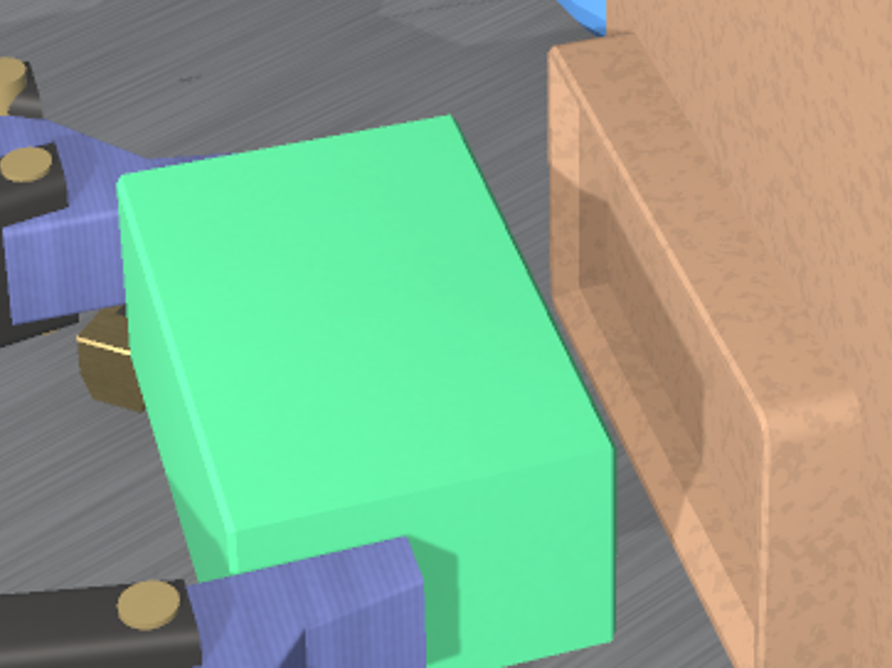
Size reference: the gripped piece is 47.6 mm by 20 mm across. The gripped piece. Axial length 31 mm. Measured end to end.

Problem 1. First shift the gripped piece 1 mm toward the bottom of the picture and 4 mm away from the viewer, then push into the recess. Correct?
Not yet. That move goes the wrong way. Shift the gripped piece 1 mm toward the bottom of the picture and 4 mm toward the viewer. Then push it straight in.
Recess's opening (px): [645, 356]
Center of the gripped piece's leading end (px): [532, 362]
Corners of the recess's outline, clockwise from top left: [557, 87], [749, 433], [744, 659], [559, 293]
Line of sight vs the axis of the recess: 75.4°
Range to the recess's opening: 28.0 cm
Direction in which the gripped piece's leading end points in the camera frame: [0.94, -0.14, 0.30]

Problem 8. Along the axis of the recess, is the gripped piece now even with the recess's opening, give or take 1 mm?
No
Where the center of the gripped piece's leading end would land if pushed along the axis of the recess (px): [631, 341]
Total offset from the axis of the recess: 4 mm
